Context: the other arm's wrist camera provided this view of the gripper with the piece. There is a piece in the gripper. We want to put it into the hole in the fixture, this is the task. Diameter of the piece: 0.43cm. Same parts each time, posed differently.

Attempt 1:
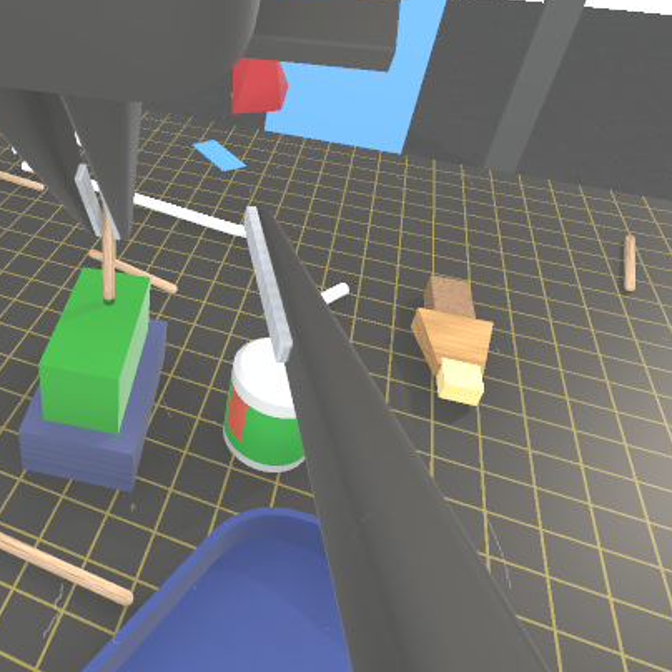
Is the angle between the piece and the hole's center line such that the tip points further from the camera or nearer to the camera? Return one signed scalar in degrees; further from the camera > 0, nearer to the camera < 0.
0

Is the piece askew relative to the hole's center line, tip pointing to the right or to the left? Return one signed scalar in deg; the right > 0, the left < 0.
0

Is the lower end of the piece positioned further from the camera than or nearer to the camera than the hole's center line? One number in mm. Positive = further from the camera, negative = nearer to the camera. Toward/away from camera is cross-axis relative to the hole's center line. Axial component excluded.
0.0
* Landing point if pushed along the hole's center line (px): (108, 301)

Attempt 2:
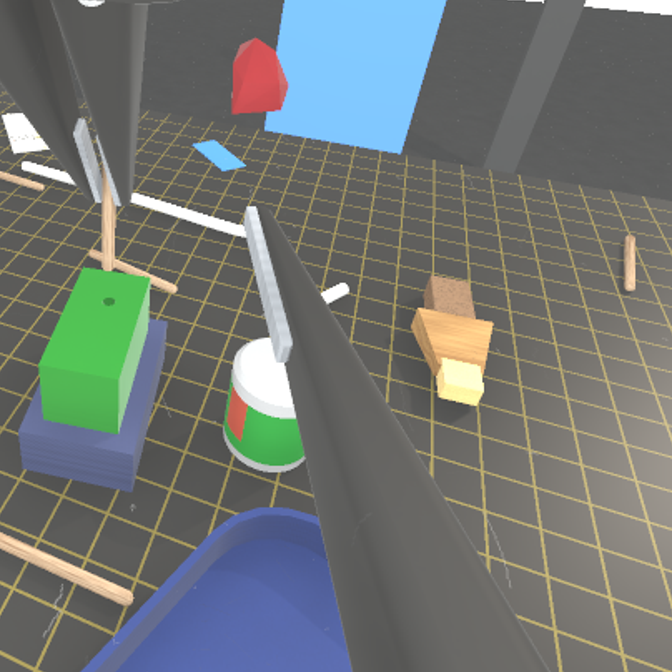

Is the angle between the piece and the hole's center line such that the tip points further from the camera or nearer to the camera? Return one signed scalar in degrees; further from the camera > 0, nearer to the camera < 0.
0

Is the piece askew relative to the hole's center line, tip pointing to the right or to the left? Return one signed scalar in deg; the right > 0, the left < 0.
0

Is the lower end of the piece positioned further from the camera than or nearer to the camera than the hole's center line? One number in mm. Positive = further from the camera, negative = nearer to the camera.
-1.3
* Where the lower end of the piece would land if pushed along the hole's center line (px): (108, 303)

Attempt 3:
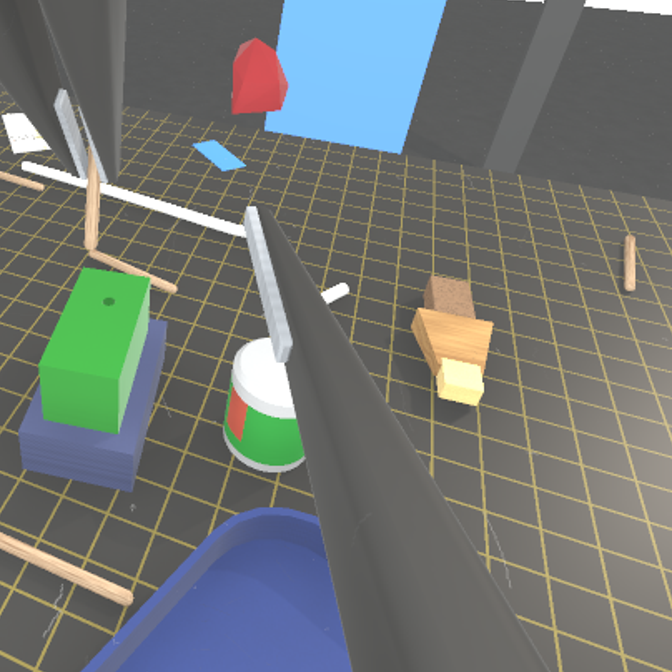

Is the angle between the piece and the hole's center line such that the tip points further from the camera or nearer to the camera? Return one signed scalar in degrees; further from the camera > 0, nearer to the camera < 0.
+2

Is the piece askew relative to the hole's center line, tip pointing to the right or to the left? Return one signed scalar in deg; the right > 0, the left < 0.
-3

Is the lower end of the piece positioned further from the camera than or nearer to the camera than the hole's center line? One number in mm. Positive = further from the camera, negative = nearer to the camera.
-1.3
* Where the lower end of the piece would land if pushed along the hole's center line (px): (91, 303)

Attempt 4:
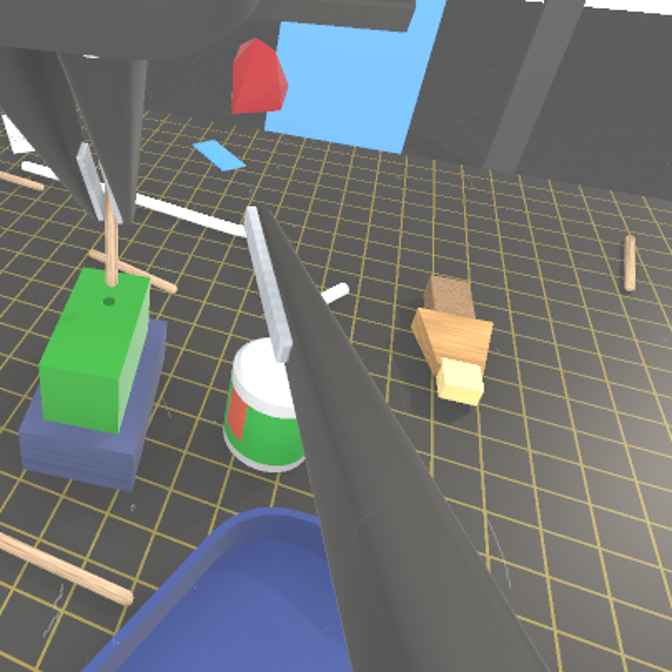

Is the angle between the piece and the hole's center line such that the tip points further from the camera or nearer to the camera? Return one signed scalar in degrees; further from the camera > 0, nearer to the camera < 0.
0

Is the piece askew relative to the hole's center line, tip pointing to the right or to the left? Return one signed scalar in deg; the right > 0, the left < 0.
0

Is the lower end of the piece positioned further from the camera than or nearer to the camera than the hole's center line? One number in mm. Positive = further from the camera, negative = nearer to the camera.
-1.6
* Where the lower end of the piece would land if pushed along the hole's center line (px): (111, 304)

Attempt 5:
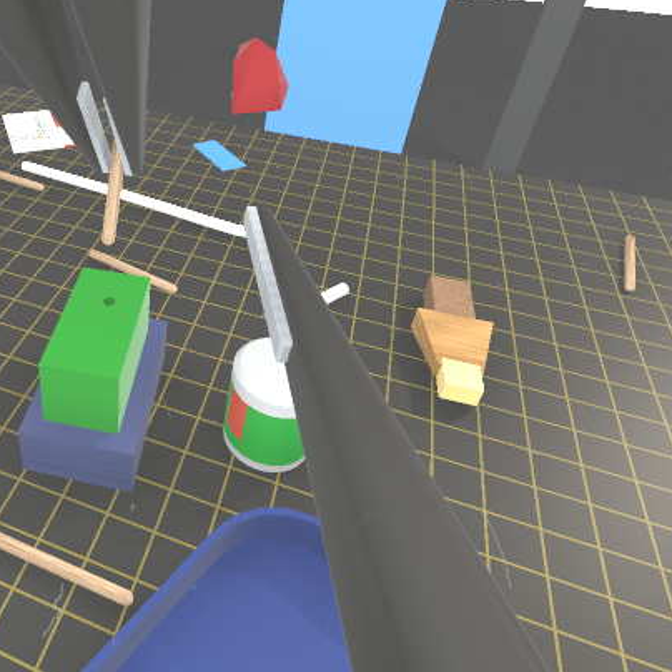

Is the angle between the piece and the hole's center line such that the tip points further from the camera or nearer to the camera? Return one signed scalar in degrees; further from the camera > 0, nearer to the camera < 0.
0

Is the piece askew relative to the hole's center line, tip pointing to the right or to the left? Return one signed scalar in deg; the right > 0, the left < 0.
-6

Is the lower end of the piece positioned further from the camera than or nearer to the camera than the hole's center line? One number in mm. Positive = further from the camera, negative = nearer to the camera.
-1.9
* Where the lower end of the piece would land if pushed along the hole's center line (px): (107, 304)

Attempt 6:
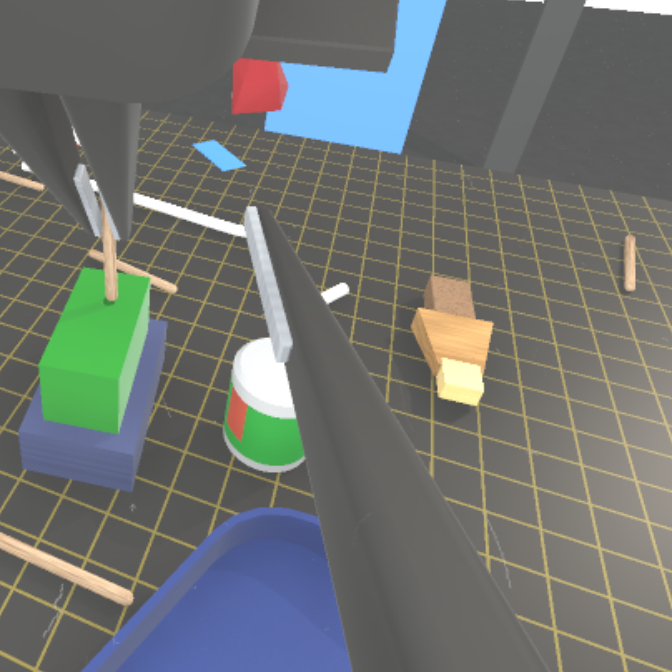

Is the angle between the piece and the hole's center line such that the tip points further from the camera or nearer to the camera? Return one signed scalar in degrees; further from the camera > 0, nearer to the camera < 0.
-1

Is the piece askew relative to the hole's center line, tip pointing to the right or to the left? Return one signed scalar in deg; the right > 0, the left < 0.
+2

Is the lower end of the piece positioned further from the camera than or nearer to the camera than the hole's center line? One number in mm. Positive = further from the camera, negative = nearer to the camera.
-0.3
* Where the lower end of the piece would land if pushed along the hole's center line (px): (112, 301)

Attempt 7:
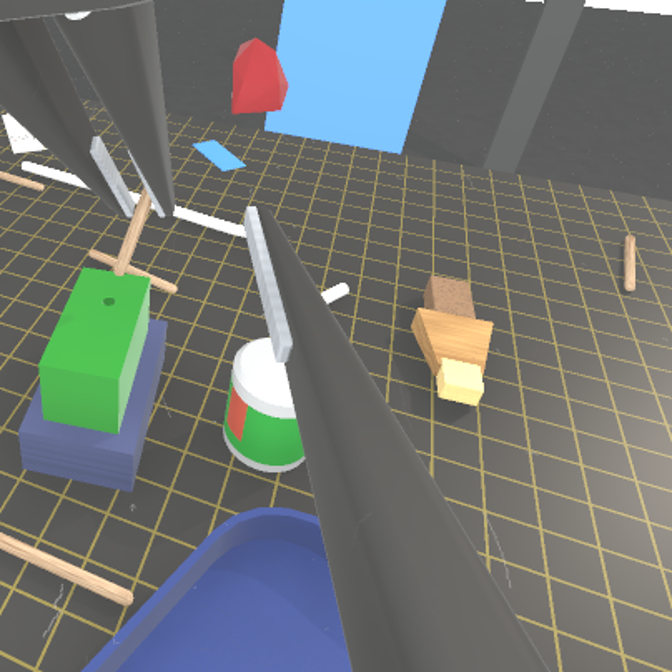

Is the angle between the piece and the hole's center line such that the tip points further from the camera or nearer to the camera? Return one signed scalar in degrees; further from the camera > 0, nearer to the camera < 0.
+5

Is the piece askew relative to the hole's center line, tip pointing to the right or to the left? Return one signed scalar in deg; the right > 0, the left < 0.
-15

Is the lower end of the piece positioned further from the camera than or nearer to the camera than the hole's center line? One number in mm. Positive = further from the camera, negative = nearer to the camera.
+0.2
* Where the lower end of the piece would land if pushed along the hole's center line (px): (117, 300)
